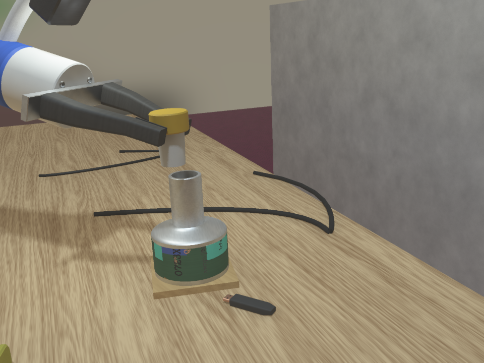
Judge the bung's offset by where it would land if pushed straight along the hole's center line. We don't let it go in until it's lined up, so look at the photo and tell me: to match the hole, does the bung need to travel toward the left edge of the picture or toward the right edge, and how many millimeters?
Toward the right edge, 8.3 mm
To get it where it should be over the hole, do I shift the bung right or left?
right
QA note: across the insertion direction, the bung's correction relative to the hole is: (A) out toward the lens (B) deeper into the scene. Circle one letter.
B
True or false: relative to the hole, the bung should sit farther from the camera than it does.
True
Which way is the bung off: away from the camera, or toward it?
toward
